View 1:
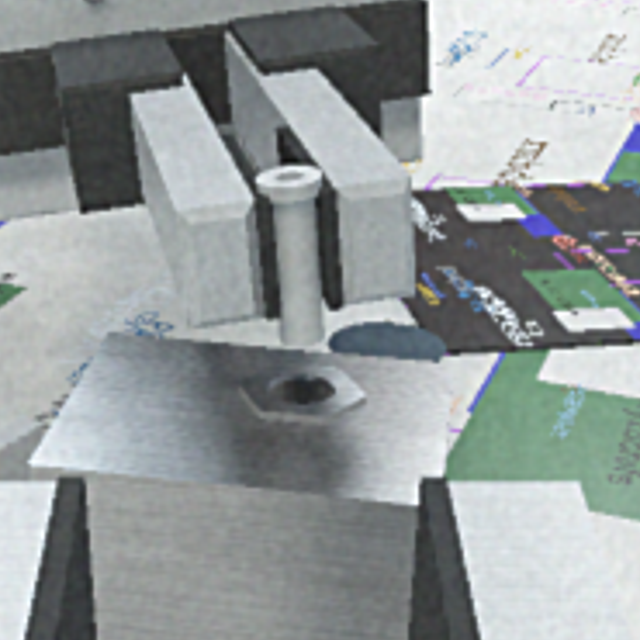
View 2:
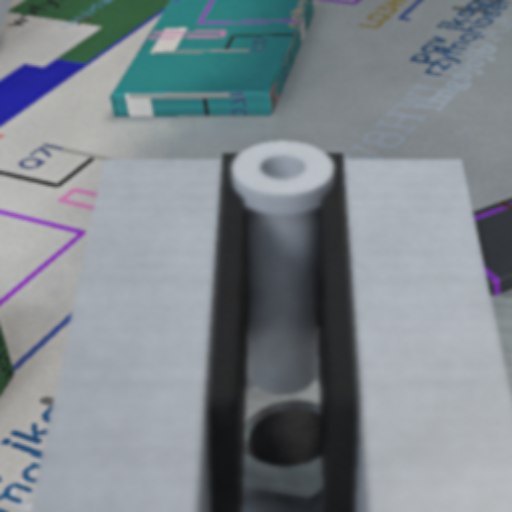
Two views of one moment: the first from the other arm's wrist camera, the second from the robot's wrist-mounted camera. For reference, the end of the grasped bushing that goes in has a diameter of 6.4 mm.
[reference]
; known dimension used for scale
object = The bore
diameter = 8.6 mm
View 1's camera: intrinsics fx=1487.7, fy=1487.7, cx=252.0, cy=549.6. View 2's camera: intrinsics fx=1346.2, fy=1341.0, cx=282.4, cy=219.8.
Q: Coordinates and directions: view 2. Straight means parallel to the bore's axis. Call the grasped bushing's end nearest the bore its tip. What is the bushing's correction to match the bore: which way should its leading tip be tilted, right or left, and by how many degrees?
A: Right, 6.4 degrees
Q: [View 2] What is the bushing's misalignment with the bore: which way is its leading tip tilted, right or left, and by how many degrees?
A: Left, 6.4 degrees
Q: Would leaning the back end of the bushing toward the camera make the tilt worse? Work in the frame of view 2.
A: Yes
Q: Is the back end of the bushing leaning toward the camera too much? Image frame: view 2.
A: Yes
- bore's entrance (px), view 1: (301, 388)
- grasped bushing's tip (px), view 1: (302, 338)
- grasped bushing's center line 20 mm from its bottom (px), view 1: (290, 199)
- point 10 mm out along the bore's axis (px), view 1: (304, 323)
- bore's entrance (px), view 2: (289, 432)
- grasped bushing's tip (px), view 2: (282, 372)
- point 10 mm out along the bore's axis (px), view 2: (278, 353)
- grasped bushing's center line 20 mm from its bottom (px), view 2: (282, 197)
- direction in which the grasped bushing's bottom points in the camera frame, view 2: [0.00, 0.83, 0.56]
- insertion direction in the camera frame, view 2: [0.12, 0.84, 0.53]
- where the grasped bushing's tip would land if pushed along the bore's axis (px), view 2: (291, 433)
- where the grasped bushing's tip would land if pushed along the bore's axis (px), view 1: (299, 388)
